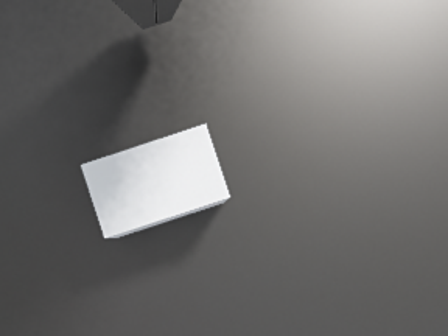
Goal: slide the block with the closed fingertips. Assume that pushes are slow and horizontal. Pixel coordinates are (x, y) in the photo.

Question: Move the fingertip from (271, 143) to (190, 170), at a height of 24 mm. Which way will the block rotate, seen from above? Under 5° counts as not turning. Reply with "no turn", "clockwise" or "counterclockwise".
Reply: no turn
